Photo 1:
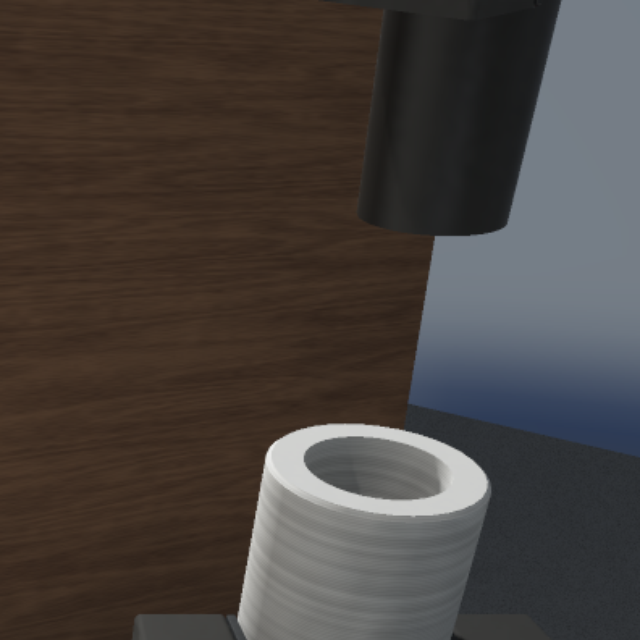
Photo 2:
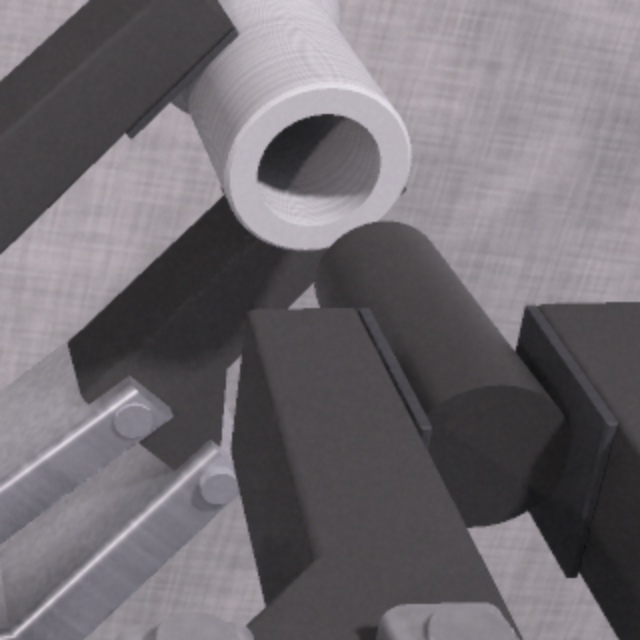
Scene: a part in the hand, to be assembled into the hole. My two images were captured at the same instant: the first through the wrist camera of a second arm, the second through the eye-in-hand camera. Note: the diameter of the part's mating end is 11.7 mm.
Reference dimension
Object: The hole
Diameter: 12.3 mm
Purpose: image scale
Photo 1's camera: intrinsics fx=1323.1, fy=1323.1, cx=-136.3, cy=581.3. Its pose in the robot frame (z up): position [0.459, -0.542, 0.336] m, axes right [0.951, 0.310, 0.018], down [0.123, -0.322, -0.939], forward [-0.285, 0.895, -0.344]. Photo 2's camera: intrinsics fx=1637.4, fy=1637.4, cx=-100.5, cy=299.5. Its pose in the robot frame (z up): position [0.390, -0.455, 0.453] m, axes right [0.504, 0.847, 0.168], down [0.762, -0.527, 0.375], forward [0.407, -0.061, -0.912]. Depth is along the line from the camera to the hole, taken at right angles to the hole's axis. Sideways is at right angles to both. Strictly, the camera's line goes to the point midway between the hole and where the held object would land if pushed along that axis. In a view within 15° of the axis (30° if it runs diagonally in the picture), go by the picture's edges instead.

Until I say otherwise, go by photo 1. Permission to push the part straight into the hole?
Yes. It's lined up and straight, so guide it straight in.
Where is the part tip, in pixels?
(430, 216)
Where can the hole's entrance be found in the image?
(377, 466)
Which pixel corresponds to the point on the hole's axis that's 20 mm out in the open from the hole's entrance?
(428, 238)
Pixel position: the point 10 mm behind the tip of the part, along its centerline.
(456, 81)
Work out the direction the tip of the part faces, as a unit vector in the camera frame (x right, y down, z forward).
[0.03, 0.86, 0.50]
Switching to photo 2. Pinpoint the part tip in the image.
(376, 277)
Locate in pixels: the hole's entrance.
(318, 171)
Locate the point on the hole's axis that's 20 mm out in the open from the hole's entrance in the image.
(374, 268)
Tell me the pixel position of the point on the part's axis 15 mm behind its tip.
(428, 363)
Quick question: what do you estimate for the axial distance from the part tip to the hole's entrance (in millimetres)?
21.7
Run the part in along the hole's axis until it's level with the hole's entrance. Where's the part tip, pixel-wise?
(316, 170)
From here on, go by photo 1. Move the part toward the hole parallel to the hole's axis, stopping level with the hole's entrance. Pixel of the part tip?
(374, 467)
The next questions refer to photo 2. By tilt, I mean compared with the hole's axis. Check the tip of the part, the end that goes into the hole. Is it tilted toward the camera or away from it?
Away from it
